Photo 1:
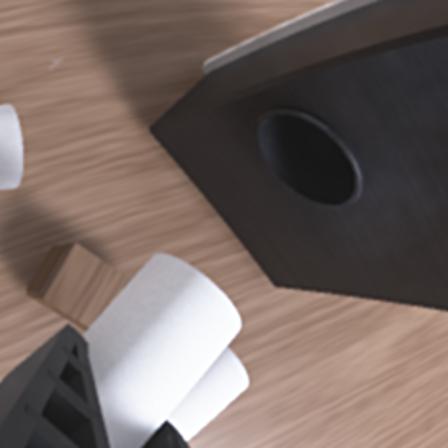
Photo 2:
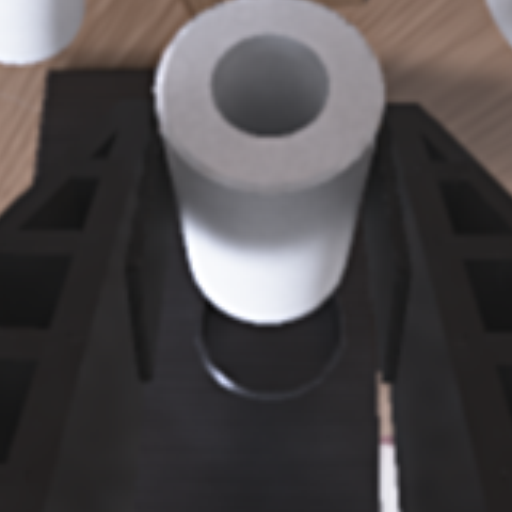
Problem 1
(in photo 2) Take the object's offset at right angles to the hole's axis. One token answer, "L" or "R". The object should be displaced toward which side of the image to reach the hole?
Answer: R

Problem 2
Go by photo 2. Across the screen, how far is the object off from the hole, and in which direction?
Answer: 1 mm to the left
